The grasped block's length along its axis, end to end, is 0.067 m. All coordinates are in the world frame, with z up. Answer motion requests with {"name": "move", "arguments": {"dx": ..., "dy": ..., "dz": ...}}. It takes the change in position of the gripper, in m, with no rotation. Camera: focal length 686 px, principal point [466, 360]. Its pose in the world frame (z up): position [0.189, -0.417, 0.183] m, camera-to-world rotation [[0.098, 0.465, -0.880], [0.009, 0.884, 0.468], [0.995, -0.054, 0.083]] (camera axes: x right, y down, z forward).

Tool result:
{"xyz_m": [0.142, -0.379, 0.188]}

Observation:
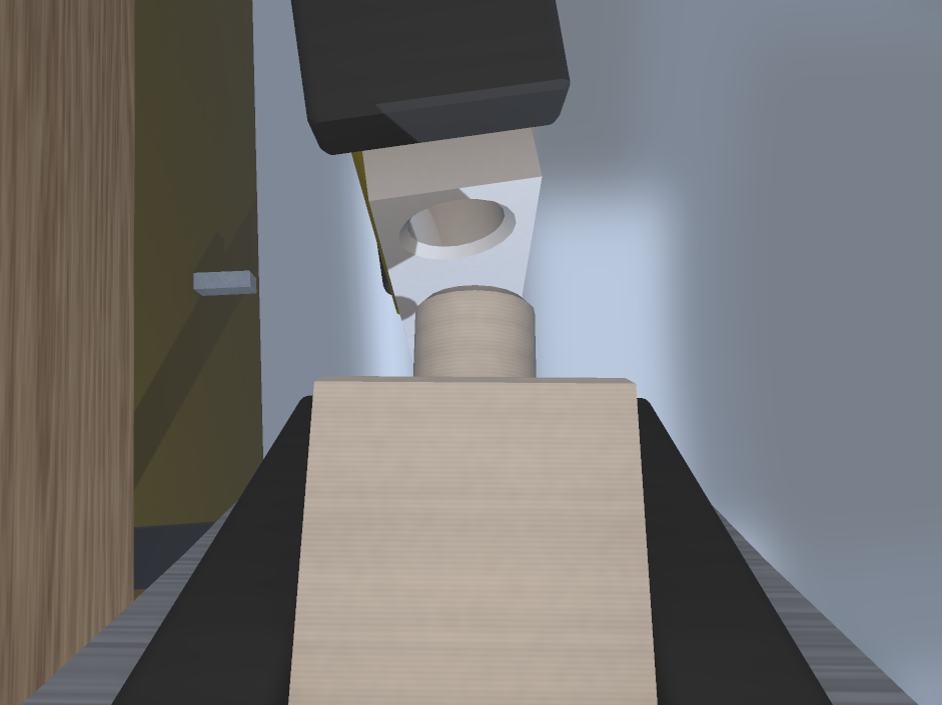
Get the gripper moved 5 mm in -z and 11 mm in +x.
{"name": "move", "arguments": {"dx": 0.011, "dy": 0.000, "dz": -0.005}}
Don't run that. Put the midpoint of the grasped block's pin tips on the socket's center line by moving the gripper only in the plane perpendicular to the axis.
{"name": "move", "arguments": {"dx": -0.009, "dy": 0.009, "dz": 0.001}}
